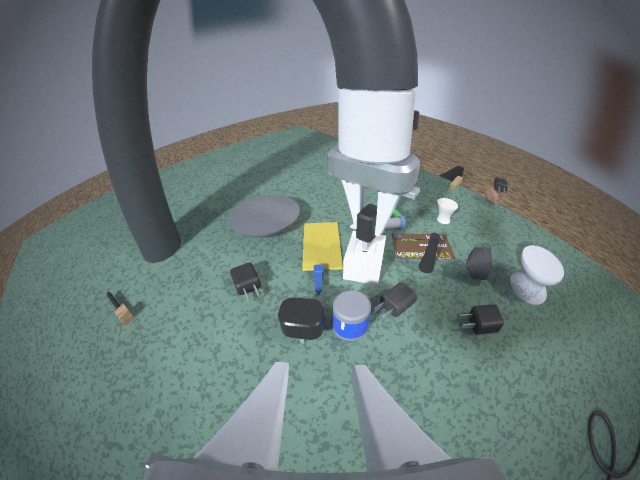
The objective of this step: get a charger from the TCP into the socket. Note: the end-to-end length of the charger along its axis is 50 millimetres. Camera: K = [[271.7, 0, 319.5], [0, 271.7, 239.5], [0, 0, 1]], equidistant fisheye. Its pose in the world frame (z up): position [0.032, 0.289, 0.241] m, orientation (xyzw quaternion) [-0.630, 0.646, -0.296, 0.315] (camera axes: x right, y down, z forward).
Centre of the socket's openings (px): (365,247)
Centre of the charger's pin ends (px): (366,246)
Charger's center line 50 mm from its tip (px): (370,210)
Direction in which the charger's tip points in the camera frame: [0.04, 0.78, 0.63]
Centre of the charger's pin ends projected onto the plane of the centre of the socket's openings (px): (366,248)
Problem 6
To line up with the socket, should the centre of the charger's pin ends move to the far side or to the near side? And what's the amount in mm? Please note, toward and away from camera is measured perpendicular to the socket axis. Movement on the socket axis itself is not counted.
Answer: Far side, 0.1 mm
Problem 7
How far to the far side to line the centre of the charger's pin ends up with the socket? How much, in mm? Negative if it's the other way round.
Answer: +0.1
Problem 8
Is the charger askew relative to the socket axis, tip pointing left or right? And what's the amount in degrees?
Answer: Right, 0.1 deg
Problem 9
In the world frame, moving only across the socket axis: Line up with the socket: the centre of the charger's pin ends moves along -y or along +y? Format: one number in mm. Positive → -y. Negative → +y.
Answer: -1.8
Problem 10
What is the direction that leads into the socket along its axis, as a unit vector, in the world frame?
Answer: [0.00, 0.00, -1.00]
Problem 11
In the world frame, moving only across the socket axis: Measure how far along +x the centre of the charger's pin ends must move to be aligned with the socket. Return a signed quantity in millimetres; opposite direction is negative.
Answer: +0.5
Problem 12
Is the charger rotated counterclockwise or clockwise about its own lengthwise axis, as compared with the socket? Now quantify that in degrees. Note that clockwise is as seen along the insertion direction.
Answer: Can't tell exactly from this view: probably between 26.0 deg clockwise and 4.0 deg counterclockwise. I'd look again from closer, or from another side.
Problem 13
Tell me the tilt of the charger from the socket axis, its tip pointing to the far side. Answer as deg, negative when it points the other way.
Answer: +0.1
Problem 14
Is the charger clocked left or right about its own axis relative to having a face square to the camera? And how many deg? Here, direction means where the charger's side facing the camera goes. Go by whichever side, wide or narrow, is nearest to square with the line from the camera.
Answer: Hard to tell from this view: probably between 33.0 deg left and 2.0 deg left. I'd look again from closer, or from another side.
